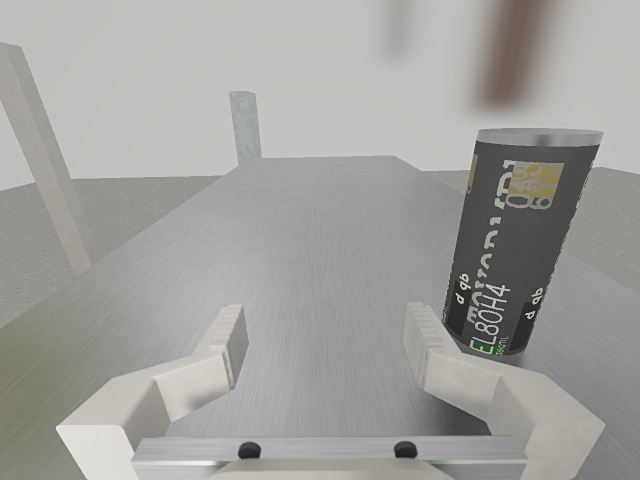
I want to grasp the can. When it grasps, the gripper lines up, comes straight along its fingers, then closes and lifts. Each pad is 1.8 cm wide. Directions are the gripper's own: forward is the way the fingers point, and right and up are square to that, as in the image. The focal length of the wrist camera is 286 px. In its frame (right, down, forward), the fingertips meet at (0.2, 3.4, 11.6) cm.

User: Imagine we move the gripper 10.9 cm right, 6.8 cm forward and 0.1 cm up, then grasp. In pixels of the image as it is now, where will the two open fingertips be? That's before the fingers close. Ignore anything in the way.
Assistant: (449, 245) and (554, 244)

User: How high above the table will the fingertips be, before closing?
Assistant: 6.8 cm

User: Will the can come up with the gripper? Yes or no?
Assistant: Yes
